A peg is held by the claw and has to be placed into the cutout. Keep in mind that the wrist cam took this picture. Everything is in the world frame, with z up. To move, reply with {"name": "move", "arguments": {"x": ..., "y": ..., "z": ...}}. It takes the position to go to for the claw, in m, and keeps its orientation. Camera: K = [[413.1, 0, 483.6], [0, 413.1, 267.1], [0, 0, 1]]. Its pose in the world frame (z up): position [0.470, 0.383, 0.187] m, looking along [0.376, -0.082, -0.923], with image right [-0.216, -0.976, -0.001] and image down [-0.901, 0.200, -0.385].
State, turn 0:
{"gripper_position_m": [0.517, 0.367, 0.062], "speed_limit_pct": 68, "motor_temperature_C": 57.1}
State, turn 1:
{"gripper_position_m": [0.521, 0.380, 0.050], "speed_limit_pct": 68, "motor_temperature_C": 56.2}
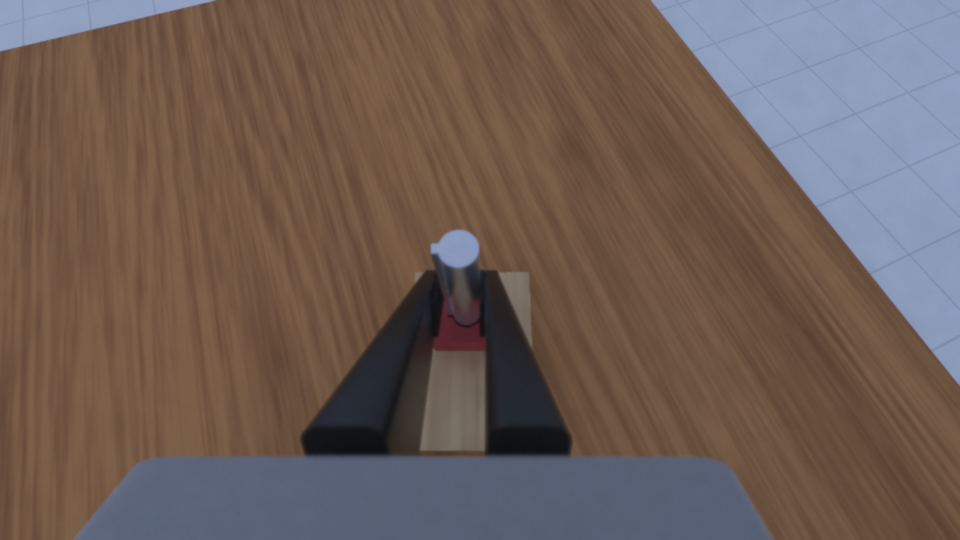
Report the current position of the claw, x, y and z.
[0.521, 0.380, 0.050]
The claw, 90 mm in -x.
{"name": "move", "arguments": {"x": 0.431, "y": 0.380, "z": 0.050}}
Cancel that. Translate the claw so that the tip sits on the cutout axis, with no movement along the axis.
{"name": "move", "arguments": {"x": 0.521, "y": 0.380, "z": 0.050}}
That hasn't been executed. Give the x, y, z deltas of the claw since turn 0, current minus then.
[0.004, 0.013, -0.012]
